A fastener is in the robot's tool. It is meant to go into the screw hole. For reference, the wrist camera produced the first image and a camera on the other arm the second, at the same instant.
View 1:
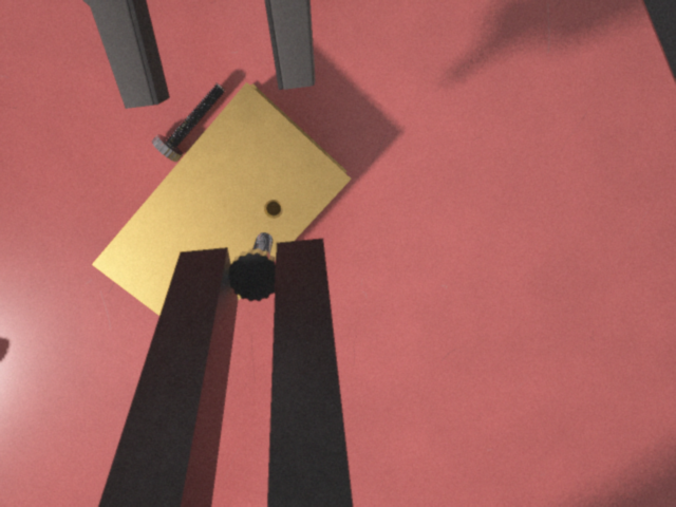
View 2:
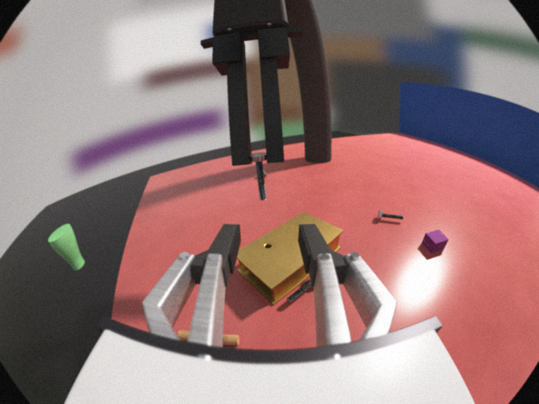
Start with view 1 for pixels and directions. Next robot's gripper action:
It's lined up and straight, so slide it straight in.
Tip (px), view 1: [264, 240]
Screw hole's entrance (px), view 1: [273, 209]
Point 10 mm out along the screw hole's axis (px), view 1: [272, 213]
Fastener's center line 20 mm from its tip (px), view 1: [259, 256]
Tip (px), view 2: [262, 199]
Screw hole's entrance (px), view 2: [268, 245]
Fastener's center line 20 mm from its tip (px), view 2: [260, 177]
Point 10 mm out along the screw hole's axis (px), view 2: [267, 238]
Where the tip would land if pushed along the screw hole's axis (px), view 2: [268, 245]
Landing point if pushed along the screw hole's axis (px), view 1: [273, 208]
